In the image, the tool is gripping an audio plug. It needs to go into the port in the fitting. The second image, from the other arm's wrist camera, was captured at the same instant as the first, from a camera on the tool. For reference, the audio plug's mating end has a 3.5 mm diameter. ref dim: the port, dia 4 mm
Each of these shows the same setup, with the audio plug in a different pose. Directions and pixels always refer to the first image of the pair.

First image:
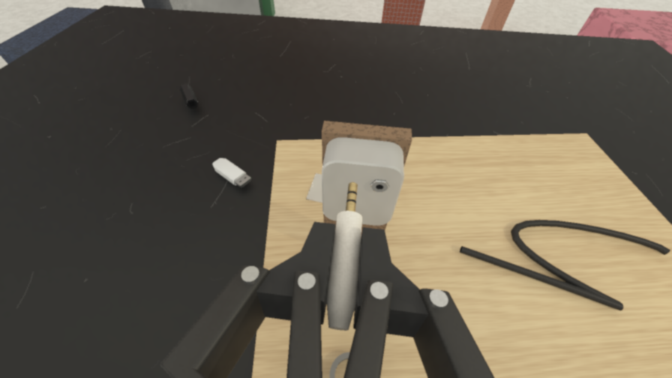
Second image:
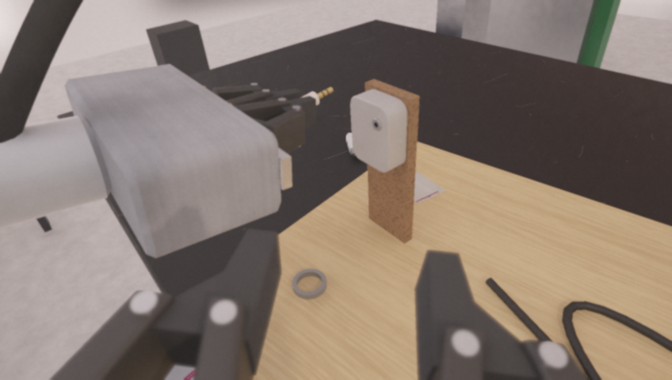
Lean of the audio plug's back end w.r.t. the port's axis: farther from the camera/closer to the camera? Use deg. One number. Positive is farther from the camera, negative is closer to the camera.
7

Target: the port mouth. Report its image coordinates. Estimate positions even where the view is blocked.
(379, 187)

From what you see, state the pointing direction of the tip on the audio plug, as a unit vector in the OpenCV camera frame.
[0.12, -0.84, 0.53]

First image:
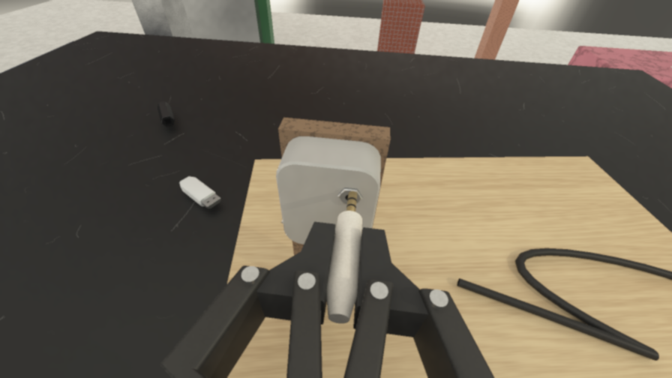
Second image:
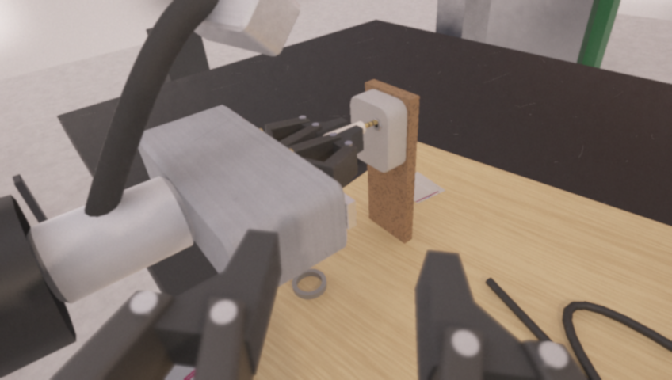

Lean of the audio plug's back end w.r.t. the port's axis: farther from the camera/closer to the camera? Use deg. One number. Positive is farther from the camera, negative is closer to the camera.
-3

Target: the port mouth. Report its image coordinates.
(350, 197)

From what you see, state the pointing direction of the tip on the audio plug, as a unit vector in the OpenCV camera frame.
[0.12, -0.66, 0.74]
